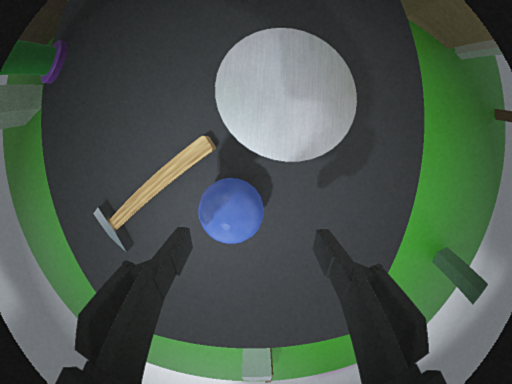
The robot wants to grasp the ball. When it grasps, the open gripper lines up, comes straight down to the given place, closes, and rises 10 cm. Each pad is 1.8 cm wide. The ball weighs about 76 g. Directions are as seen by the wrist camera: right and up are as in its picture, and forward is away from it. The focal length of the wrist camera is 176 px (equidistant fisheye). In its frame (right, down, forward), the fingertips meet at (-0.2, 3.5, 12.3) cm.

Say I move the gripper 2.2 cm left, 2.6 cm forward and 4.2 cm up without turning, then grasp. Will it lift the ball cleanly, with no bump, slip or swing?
No.

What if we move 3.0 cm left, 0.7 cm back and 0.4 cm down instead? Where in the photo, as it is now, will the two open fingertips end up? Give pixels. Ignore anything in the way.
(154, 241) and (275, 248)

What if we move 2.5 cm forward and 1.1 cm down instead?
(201, 242) and (304, 244)

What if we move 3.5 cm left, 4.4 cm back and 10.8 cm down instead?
(155, 362) and (266, 378)

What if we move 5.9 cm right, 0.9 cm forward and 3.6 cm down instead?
(269, 278) and (365, 268)
